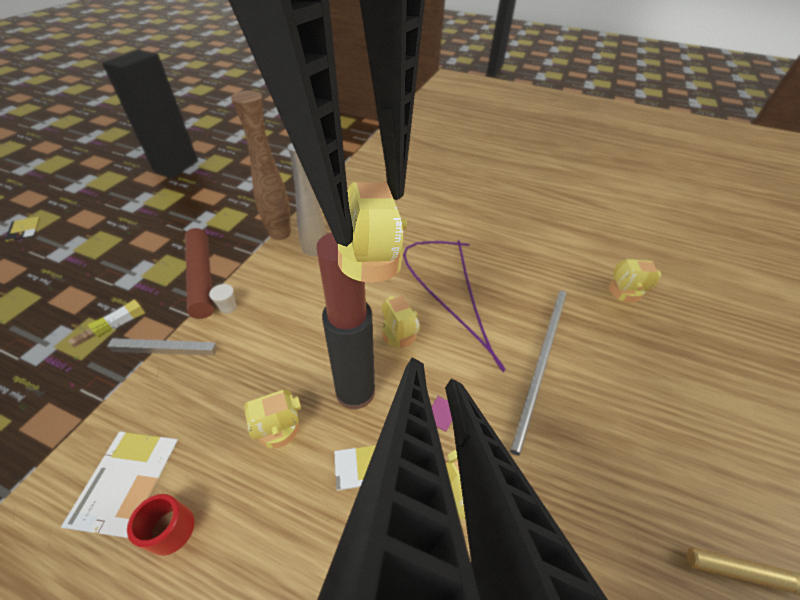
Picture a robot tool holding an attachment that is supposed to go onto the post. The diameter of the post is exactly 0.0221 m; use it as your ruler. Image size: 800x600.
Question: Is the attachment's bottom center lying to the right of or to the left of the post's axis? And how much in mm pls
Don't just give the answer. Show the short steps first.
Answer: Bottom at [369, 262], post at [339, 245]
Gap along the axis ≈ 2.0 mm
Pushed straight on, it lands at [369, 265]
Its miss has a component of 28.5 px right
Scale that way ≈ 2.17 px/mm
Offset = 28.5 / 2.17 = 13.1 mm
=> 13.1 mm right
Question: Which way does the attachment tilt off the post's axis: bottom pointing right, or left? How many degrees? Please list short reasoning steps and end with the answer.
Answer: Bottom at [369, 262]
30 mm back along its center line: [373, 202]
If it were straight, that would be at [367, 206]
The difference has a component of 6.6 px right
At about 2.53 px/mm, that's 6.6 / 2.53 = 2.6 mm
Its top leans asin(2.6 / 30) = 5° that way, so its bottom points left
=> 5° left
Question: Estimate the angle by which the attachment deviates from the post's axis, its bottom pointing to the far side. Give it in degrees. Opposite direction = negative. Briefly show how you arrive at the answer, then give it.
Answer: Bottom at [369, 262]
30 mm back along its center line: [373, 202]
If it were straight, that would be at [367, 206]
The difference has a component of 4.5 px to the far side
At about 1.49 px/mm, that's 4.5 / 1.49 = 3.0 mm
Its top leans asin(3.0 / 30) = 6° that way, so its bottom points to the near side
=> -6
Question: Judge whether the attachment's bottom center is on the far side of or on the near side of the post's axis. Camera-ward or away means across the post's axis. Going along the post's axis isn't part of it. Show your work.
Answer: Bottom at [369, 262], post at [339, 245]
Gap along the axis ≈ 2.0 mm
Pushed straight on, it lands at [369, 265]
Its miss has a component of 22.3 px to the near side
Scale that way ≈ 1.45 px/mm
Offset = 22.3 / 1.45 = 15.4 mm
=> near side
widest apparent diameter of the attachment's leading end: 63 px
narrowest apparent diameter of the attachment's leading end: 38 px
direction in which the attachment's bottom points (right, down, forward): [-0.10, 0.74, 0.66]
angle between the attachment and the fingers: 10°
